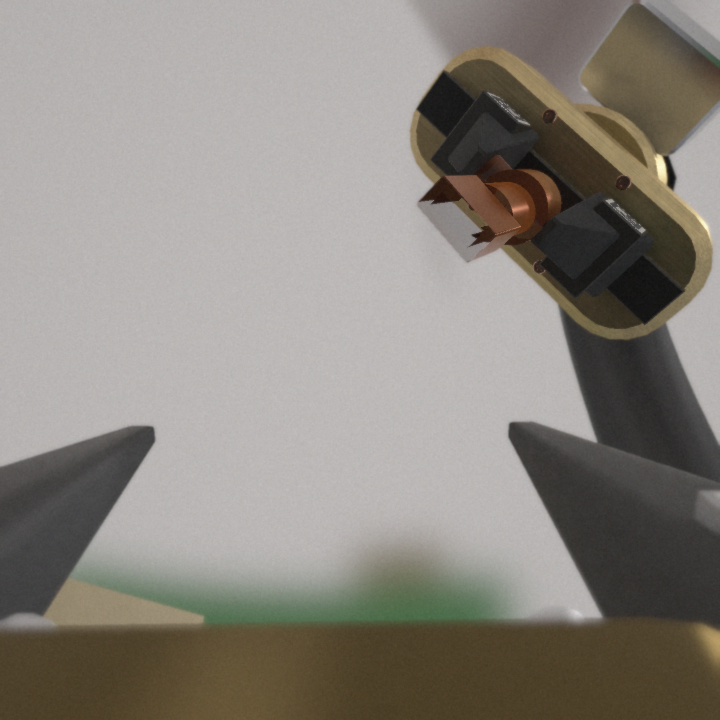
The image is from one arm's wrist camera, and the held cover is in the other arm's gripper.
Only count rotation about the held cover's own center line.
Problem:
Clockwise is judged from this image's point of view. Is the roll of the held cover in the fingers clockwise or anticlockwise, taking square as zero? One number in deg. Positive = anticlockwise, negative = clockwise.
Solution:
-5
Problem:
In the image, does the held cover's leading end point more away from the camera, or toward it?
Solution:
Toward
